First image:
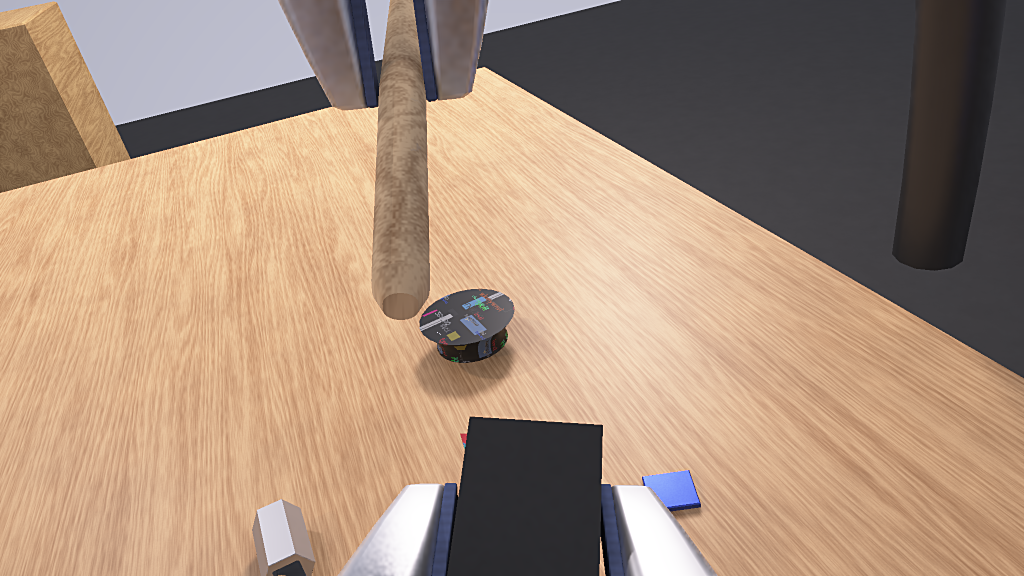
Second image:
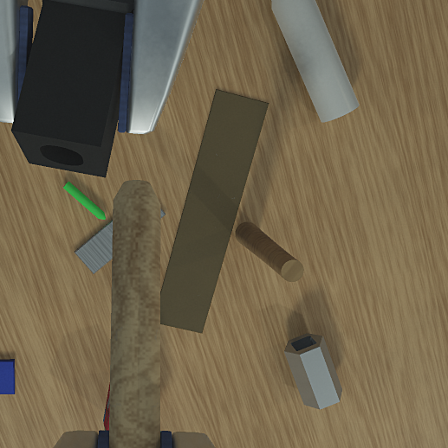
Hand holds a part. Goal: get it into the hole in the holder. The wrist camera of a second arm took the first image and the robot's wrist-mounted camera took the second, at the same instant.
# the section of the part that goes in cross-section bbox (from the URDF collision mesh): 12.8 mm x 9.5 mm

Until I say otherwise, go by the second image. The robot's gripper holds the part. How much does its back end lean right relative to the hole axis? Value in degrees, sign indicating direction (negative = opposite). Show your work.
Leading end at (137, 184)
30 mm back along its center line: (136, 327)
If it were straight, that would be at (109, 324)
The difference has a component of 26.7 px right
At about 4.89 px/mm, that's 26.7 / 4.89 = 5.5 mm
Its back end leans asin(5.5 / 30) = 11° that way, so its leading end points left
So: 11
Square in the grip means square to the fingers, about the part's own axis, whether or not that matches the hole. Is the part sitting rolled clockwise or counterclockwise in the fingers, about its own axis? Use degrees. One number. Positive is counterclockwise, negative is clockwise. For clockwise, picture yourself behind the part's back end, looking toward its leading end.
10
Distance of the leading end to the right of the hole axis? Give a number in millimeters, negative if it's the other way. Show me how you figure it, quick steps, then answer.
Leading end at (137, 184), hole at (61, 155)
Gap along the axis ≈ 11.8 mm
Pushed straight in, it lands at (147, 133)
Its miss has a component of 78.3 px right
Scale that way ≈ 4.19 px/mm
Offset = 78.3 / 4.19 = 18.7 mm
So: 18.7
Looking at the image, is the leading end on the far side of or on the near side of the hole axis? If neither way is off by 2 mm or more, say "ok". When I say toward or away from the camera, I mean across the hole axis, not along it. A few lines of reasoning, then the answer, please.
The second image: leading end at (137, 184), hole at (61, 155)
The first image: leading end at (400, 306), hole at (538, 450)
Let g be the gap along the axis, d the offset away from the second image's camera, and s the offset to the right in the second image
s ≈ 18.7 mm
In the second image it looks 2.2 mm out along the axis: 0.96 g + 0.29 d - 0.02 s = 2.2
In the first image it looks 20.6 mm out along the axis: 0.93 g - 0.36 d - 0.07 s = 20.6
Solving: g = 11.8 mm, d = -30.3 mm
So: near side
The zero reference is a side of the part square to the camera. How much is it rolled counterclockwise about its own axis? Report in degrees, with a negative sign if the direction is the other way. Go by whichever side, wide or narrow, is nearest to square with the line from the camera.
10
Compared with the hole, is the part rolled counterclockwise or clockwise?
counterclockwise
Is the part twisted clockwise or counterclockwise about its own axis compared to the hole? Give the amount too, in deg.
counterclockwise, 10 degrees
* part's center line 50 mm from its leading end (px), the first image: (402, 106)
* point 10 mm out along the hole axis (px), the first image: (541, 399)
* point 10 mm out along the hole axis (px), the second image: (53, 192)
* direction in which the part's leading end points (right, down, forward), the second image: [0.01, -0.98, 0.19]
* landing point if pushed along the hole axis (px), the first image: (386, 371)
